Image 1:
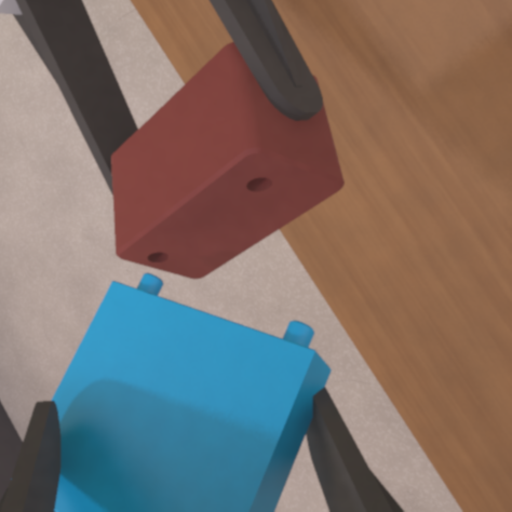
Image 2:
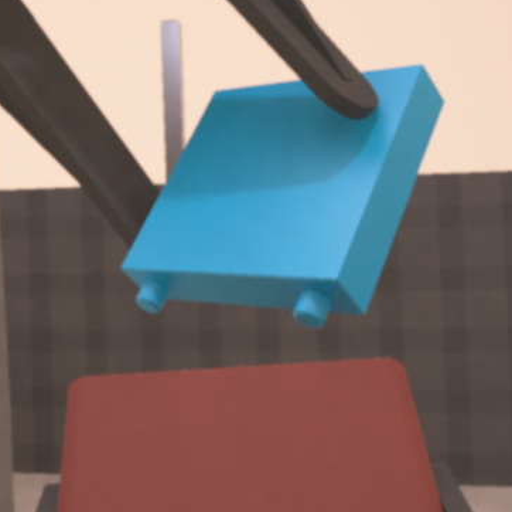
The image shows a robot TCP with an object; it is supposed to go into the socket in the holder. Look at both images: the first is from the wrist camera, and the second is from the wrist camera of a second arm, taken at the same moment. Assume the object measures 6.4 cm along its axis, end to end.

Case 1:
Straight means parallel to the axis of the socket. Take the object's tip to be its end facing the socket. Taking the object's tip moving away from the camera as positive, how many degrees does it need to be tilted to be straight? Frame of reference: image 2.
-19°
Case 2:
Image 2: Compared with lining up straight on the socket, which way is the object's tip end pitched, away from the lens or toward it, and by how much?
Away from the lens, 19°
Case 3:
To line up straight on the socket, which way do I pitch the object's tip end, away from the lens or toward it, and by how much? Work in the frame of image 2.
Toward the lens, 19°
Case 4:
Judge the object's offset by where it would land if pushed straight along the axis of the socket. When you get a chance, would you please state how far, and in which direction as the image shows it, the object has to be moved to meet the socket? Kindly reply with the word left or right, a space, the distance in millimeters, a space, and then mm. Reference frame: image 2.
right 4 mm
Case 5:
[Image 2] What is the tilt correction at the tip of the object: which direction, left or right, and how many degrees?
Right, 27°
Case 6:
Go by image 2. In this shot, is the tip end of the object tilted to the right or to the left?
It's tilted to the left.
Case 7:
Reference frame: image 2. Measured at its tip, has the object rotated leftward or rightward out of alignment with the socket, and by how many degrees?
Leftward, 27°
